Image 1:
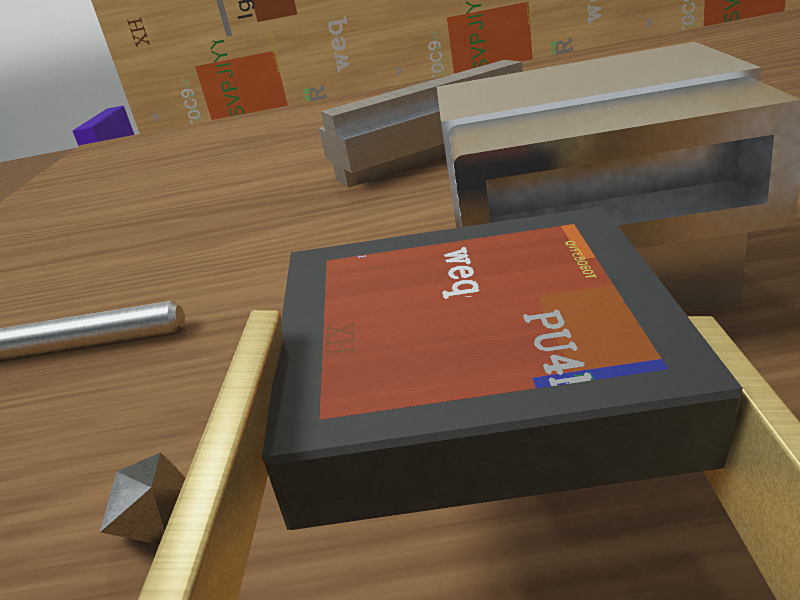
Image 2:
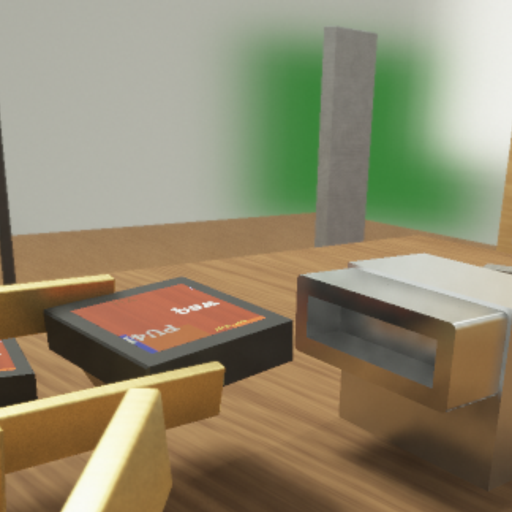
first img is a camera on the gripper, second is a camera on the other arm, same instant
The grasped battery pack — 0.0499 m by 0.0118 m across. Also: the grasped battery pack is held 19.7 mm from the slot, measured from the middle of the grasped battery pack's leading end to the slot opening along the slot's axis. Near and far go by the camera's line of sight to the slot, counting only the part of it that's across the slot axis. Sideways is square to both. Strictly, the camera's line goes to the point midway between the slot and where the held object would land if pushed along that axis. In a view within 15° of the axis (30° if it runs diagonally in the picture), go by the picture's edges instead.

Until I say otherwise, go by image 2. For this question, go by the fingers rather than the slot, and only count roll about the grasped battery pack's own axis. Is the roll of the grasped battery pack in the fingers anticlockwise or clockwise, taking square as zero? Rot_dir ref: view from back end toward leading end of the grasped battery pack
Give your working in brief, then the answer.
Across its leading end, its midline runs from [235, 298] to [236, 332]
Square in the fingers, that would run from [237, 299] to [235, 331]
So it's rolled about 8° anticlockwise
So: Anticlockwise

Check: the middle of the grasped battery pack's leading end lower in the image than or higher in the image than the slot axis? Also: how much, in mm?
13.1 mm higher

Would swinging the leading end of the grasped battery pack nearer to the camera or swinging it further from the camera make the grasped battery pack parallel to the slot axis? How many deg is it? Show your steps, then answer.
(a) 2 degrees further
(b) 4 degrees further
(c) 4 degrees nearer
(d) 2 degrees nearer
If it were straight, the grasped battery pack would be seen about 57° from end-on
It's seen about 55° from end-on
Its back end leans 57 - 55 = 2° nearer to the camera, so its leading end points further from the camera
So: d

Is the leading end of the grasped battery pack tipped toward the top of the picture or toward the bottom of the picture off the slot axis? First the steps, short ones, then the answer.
Leading end at [236, 315]
30 mm back along its center line: [146, 342]
If it were straight, that would be at [140, 330]
The difference has a component of 12.4 px toward the bottom of the picture
At about 3.84 px/mm, that's 12.4 / 3.84 = 3.2 mm
Its back end leans asin(3.2 / 30) = 6° that way, so its leading end points toward the top of the picture
So: Up

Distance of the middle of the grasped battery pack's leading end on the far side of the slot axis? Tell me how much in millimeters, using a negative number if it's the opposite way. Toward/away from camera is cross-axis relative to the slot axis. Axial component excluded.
+31.4

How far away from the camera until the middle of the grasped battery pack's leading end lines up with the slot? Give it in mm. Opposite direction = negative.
-31.4

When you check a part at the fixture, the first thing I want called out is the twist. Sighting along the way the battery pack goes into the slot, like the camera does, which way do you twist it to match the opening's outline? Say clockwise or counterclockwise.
counterclockwise

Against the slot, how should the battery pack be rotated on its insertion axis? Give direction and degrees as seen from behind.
Anticlockwise 2°
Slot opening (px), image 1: [627, 191]
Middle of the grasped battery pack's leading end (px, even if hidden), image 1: [449, 259]
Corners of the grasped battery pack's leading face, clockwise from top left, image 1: [295, 253], [597, 208], [595, 265], [309, 307]
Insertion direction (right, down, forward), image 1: [0.02, -0.48, 0.87]
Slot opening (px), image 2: [365, 338]
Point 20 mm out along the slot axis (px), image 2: [309, 350]
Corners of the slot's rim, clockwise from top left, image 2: [308, 295], [437, 340], [432, 388], [306, 337]
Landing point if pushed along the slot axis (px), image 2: [290, 306]
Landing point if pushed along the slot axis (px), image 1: [444, 214]

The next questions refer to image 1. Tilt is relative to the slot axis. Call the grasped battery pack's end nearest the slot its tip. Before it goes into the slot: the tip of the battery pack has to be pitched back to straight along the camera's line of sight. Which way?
Away from the lens

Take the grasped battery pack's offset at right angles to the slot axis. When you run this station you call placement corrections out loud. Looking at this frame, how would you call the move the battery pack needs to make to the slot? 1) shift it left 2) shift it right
2

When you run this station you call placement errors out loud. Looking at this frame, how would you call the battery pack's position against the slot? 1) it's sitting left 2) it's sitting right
1
